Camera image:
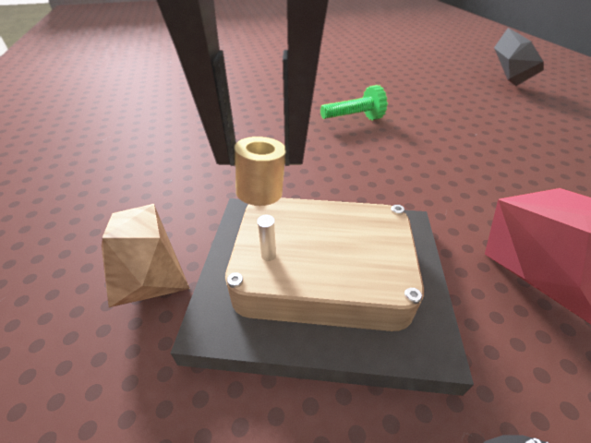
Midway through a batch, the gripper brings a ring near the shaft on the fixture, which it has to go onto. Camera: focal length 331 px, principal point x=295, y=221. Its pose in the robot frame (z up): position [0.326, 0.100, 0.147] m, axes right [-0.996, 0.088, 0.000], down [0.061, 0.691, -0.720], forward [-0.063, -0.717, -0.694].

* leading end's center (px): x=259, y=192
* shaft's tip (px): x=265, y=220
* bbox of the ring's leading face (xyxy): [235, 180, 282, 206]
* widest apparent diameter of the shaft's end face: 17 px
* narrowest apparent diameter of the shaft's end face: 11 px
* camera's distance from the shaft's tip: 13.3 cm
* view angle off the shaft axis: 46°
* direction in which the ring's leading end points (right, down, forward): [-0.09, 0.78, 0.62]
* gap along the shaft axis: 15.0 mm
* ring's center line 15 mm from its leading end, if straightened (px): x=255, y=157
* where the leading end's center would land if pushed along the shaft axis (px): x=262, y=222
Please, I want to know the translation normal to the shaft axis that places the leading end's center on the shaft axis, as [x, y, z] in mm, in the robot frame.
[-1.5, -0.7, 0.0]
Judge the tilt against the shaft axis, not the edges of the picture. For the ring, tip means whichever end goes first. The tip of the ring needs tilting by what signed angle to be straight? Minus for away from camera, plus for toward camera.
-5°
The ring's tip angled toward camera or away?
toward
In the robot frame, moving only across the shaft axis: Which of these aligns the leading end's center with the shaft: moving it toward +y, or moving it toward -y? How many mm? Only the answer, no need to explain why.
-y, 0.7 mm
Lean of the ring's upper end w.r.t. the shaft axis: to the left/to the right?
right
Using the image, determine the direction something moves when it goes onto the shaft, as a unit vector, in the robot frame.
[0.00, 0.00, -1.00]
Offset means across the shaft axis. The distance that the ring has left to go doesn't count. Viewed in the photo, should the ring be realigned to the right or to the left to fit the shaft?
Right
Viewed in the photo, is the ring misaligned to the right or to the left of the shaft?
Left
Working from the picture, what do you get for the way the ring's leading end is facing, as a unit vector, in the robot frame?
[0.10, 0.08, -0.99]
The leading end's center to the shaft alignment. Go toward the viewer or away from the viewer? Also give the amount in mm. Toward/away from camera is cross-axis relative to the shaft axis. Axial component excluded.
away, 0.7 mm
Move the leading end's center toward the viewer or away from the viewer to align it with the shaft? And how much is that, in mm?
away, 0.7 mm
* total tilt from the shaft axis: 8°
